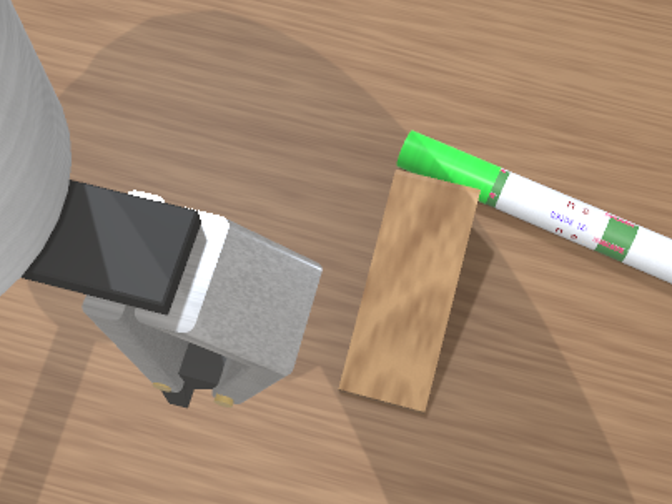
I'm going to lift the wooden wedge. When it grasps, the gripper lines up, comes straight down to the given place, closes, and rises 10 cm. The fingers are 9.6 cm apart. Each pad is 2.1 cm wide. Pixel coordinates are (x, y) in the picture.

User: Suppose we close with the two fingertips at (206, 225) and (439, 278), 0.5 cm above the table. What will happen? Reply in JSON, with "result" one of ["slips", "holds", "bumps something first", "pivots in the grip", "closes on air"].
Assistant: {"result": "bumps something first"}
